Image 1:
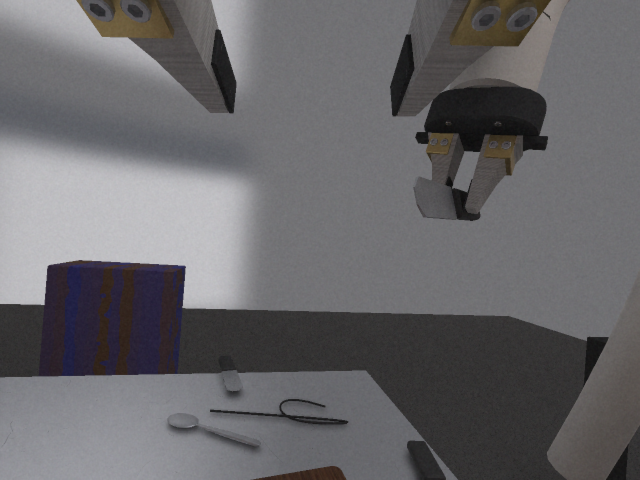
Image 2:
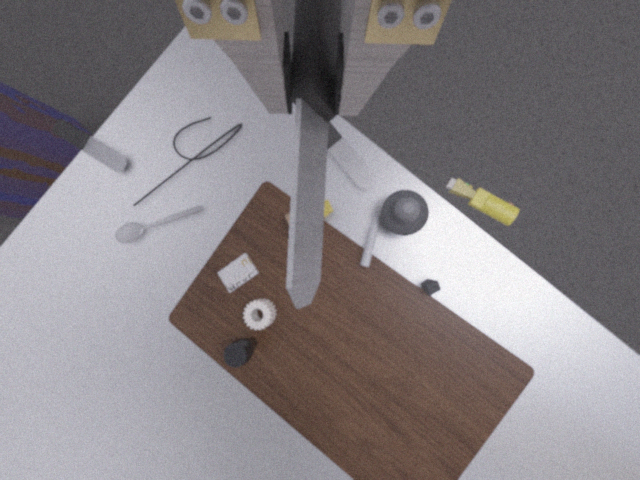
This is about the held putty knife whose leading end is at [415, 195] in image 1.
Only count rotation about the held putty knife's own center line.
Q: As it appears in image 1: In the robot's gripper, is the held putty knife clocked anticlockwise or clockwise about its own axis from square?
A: Anticlockwise
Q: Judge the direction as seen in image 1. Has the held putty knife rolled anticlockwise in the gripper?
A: Yes
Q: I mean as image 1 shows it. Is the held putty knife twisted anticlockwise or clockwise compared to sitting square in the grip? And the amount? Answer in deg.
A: 23.3° anticlockwise
